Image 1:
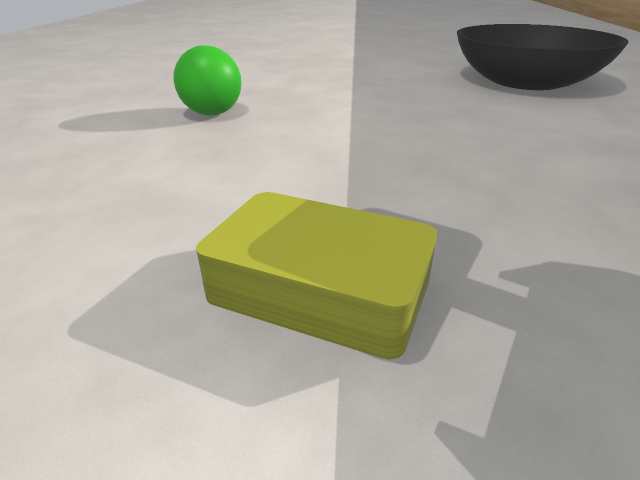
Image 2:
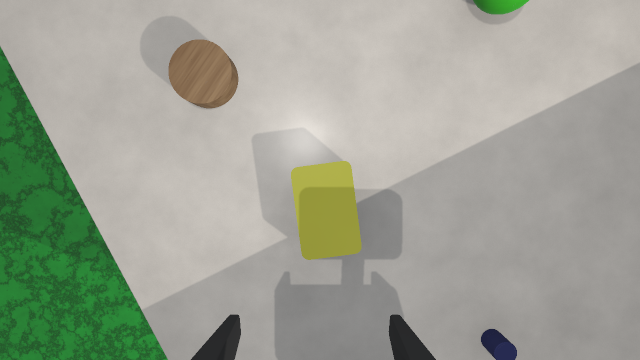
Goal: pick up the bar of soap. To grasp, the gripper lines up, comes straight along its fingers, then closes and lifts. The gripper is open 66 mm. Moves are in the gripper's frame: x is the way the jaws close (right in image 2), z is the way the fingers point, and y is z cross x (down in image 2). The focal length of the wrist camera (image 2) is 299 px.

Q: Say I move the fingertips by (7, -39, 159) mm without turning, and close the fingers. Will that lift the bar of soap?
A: No

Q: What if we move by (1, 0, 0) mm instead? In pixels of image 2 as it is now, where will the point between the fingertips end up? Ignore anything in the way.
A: (317, 324)
